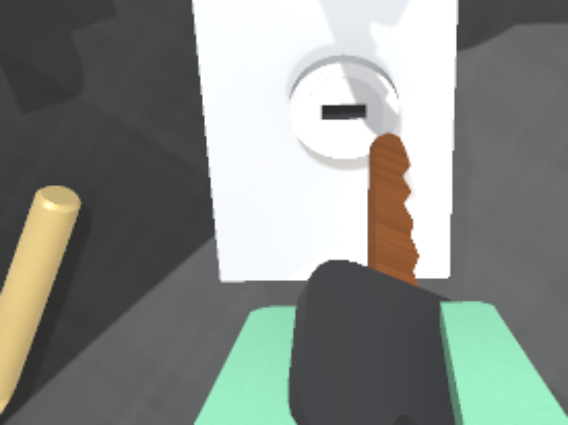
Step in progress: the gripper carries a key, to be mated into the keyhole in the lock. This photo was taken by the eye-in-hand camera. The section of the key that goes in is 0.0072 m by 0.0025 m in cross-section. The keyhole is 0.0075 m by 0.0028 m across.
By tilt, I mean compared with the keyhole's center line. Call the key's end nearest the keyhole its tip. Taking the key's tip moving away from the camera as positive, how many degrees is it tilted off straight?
-5.3°
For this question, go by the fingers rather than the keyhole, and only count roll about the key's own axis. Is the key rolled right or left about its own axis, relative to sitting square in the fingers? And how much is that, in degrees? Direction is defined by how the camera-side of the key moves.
right, 27.8 degrees
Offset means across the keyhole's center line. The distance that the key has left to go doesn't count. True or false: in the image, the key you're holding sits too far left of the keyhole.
False
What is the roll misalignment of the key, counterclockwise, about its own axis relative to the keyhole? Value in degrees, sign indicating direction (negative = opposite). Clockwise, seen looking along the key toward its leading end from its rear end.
-28.0
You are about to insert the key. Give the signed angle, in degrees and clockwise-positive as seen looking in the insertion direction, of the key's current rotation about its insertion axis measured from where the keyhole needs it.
+28.0°
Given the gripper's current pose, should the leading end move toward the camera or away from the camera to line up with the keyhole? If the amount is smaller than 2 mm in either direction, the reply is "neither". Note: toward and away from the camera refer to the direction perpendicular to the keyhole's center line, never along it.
toward
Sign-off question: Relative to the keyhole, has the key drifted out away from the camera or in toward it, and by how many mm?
Out away from the camera, 5.7 mm
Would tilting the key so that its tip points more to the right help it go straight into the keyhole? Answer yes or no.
no
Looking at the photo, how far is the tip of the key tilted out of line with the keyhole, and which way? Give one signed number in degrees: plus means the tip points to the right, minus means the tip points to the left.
2.1°
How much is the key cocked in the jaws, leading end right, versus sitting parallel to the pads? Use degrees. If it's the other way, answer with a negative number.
2.8
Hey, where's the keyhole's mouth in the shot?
x=343, y=111
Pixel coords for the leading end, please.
x=390, y=139
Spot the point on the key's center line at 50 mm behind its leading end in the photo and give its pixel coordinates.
x=400, y=418
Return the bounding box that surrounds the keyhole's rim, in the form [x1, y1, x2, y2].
[321, 104, 366, 119]
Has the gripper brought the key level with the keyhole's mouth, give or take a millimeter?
yes
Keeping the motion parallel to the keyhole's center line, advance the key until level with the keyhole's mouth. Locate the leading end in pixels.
x=390, y=138
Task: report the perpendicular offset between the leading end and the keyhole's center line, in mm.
9.5 mm
